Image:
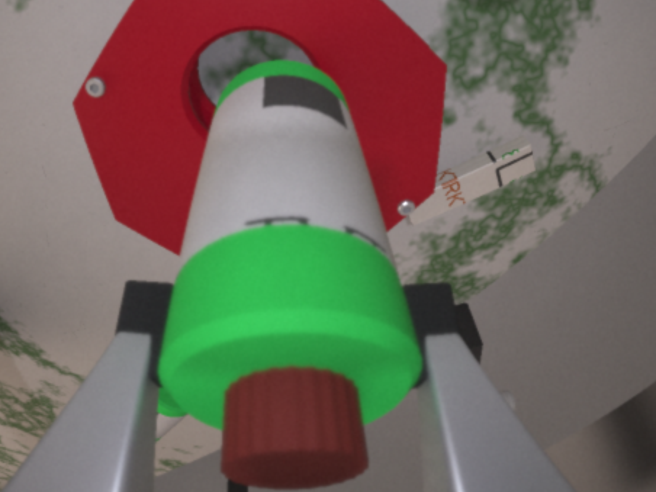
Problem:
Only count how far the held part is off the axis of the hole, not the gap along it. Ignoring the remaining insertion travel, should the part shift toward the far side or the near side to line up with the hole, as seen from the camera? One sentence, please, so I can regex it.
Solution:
It should shift toward the near side.
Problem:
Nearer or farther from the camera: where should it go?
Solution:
nearer
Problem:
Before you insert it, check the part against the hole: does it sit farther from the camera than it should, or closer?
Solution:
Farther
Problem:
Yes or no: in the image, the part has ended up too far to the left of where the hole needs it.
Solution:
No
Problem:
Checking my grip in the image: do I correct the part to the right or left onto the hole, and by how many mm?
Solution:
Left, 9.0 mm
